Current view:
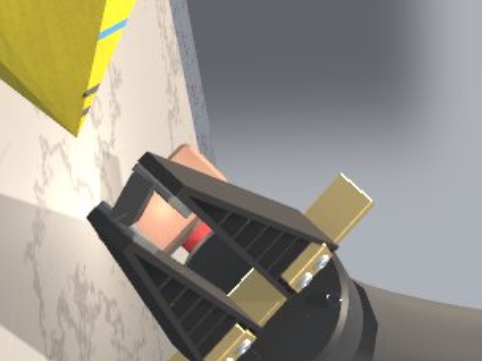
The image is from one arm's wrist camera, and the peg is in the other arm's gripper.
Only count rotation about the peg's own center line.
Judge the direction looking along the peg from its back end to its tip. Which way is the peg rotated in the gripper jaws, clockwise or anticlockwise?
Clockwise
